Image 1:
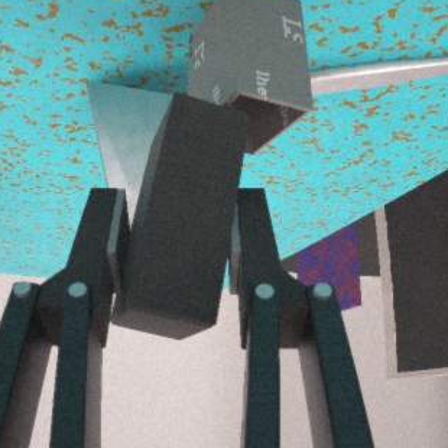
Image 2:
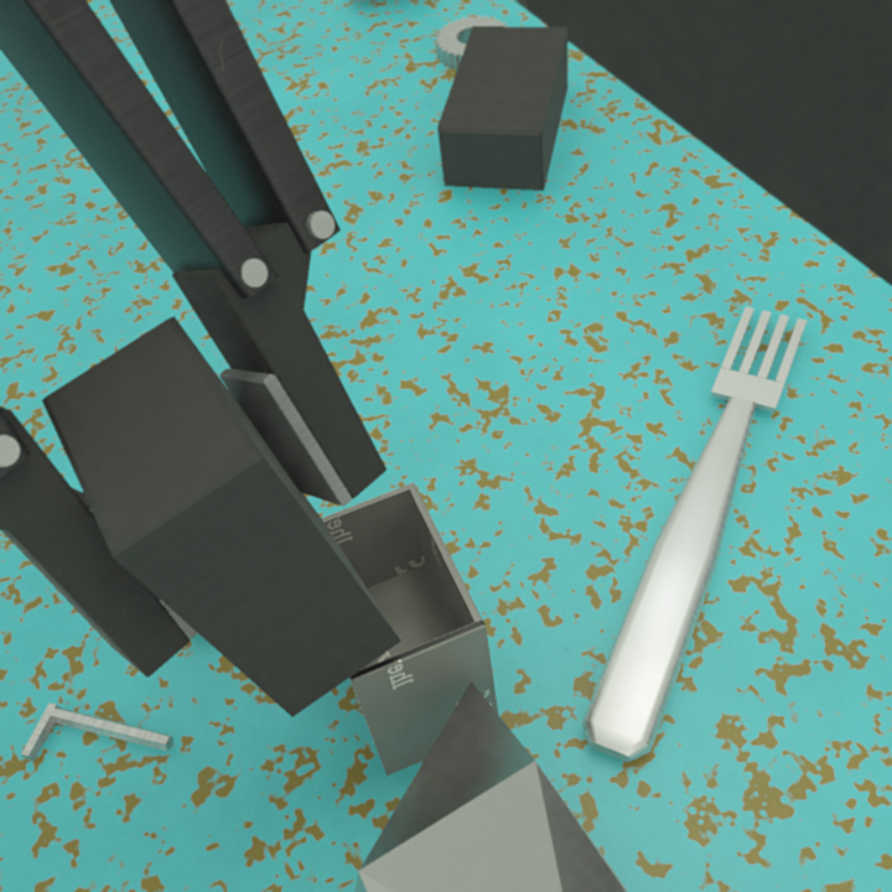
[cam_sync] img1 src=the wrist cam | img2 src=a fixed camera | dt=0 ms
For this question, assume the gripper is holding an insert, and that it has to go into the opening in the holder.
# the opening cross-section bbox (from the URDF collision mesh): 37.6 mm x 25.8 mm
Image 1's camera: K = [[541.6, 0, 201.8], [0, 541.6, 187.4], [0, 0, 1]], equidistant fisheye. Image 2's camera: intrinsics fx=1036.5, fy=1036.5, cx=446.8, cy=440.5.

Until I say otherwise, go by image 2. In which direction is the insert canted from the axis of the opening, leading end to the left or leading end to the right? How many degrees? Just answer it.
right, 10 deg

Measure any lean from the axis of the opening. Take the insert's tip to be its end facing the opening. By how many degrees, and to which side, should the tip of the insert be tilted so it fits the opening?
10° to the left

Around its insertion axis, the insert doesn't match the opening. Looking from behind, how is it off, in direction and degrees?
Counter-clockwise by 8°

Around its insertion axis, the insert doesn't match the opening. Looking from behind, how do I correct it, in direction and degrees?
Clockwise by 8°

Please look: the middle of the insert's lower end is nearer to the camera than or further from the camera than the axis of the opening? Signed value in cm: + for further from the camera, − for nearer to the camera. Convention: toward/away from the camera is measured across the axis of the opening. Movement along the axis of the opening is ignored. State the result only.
-0.43

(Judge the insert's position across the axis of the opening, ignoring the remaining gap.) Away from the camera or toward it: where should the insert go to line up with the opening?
Away from it

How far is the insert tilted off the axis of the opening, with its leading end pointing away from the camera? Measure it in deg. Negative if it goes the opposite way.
1

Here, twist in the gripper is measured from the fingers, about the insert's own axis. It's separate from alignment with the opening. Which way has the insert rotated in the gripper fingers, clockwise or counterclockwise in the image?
Clockwise
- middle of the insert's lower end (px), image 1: [197, 127]
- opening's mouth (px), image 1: [247, 126]
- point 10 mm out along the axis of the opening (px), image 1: [248, 152]
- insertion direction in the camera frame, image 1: [0.00, -0.93, 0.36]
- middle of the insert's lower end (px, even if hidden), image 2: [308, 612]
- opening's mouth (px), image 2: [384, 574]
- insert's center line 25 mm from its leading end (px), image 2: [259, 556]
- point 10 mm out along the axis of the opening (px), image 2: [377, 548]
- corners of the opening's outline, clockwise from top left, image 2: [301, 531], [409, 489], [475, 622], [356, 671]
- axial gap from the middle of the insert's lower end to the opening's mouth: 0.25 cm
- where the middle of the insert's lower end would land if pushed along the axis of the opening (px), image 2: [311, 618]
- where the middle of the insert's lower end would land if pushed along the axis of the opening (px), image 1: [197, 121]

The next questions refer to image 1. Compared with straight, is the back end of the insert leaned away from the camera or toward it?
Toward the camera

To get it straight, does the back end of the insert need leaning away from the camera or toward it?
Away from the camera
